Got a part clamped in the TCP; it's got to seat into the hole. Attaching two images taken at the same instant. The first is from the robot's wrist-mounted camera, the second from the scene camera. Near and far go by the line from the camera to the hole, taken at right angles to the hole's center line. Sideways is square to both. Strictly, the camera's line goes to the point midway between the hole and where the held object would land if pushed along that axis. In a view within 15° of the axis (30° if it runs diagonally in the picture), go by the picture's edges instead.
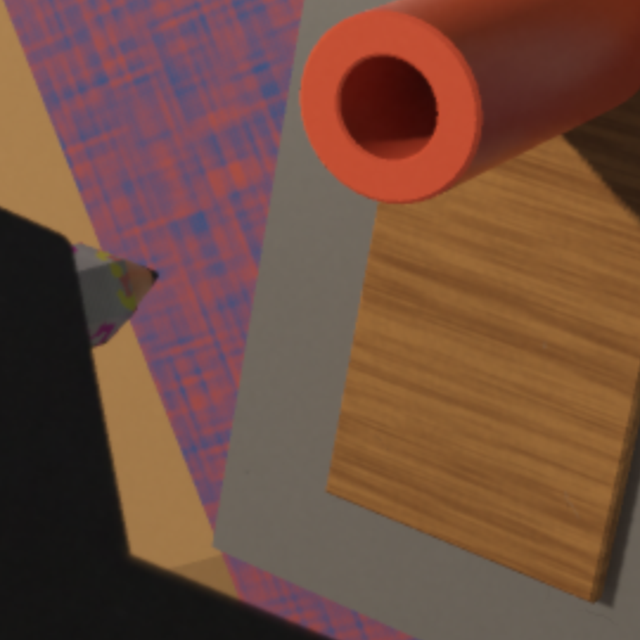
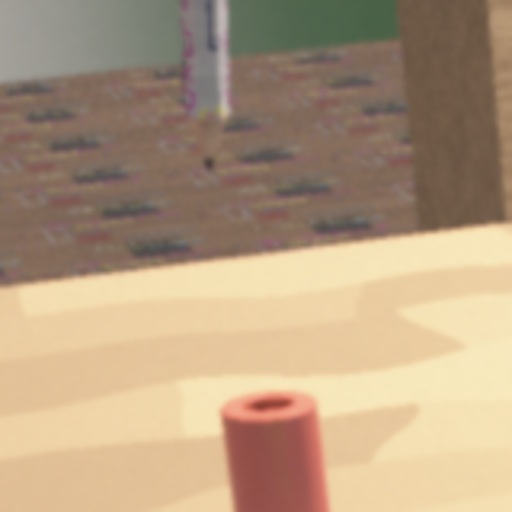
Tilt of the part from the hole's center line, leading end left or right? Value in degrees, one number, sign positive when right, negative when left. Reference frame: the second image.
-5
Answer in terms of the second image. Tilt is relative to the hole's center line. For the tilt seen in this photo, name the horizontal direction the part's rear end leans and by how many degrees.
Right, 5°
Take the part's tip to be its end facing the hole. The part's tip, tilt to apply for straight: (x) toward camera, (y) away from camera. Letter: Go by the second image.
x
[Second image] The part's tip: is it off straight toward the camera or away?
Away, by 4°.
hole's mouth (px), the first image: [386, 108]
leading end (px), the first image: [154, 275]
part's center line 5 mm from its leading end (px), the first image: [121, 284]
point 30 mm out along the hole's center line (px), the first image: [215, 180]
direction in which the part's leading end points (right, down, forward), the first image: [0.59, -0.04, 0.81]
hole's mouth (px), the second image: [268, 403]
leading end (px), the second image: [209, 170]
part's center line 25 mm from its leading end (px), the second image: [204, 17]
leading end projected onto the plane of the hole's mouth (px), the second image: [239, 405]
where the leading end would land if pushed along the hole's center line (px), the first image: [394, 164]
